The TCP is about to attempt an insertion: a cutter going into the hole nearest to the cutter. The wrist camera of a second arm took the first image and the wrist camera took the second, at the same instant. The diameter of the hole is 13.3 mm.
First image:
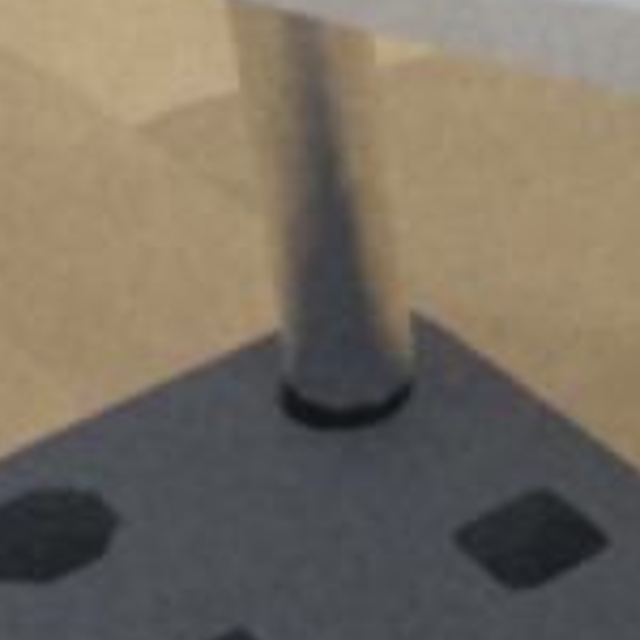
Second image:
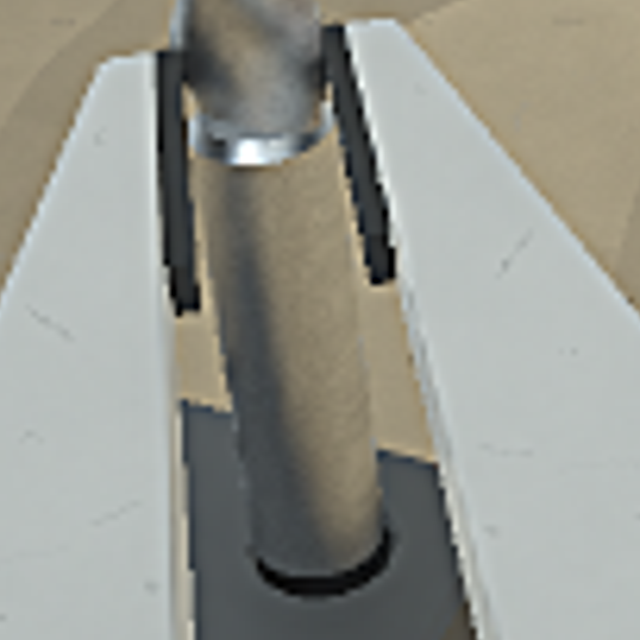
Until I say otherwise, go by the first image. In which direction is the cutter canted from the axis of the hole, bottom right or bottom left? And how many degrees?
0°

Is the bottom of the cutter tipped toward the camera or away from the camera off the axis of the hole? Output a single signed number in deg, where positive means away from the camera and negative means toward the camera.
0
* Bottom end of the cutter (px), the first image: x=353, y=379
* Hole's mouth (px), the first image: x=344, y=389
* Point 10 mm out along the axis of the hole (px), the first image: x=332, y=309
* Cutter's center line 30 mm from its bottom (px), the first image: x=315, y=120
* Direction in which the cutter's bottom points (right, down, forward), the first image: [0.07, 0.76, 0.65]
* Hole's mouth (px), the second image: x=323, y=543
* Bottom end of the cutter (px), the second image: x=319, y=538
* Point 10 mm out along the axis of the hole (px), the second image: x=311, y=461
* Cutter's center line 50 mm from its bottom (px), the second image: x=254, y=85
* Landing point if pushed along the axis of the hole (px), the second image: x=321, y=552
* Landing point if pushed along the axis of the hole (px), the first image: x=355, y=392

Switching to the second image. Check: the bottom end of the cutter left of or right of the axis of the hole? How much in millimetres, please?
Left, 0.3 mm

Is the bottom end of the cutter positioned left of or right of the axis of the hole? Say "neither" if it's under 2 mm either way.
neither
